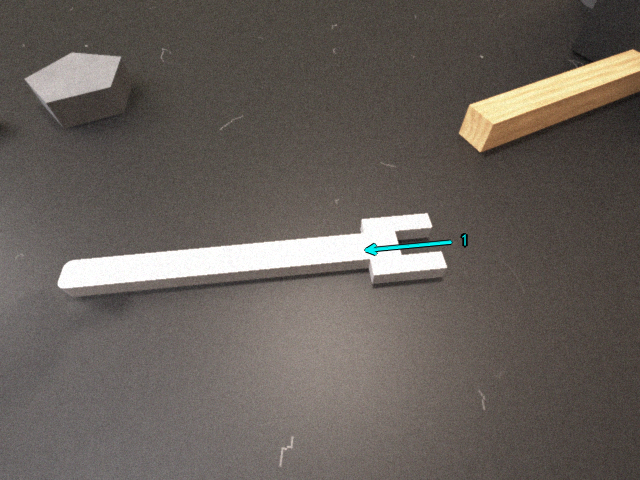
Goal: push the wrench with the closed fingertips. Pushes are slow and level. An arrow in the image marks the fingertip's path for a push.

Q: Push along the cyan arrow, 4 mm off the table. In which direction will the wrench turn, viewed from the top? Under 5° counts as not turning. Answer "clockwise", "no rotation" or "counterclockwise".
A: no rotation
